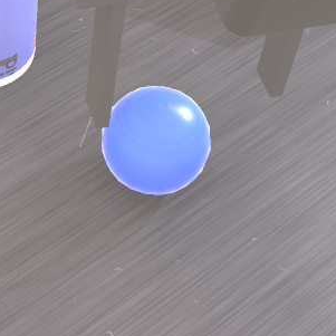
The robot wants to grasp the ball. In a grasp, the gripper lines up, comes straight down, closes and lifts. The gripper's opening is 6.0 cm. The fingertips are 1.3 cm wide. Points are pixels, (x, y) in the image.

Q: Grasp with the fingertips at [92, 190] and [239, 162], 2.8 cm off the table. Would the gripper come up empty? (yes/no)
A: yes
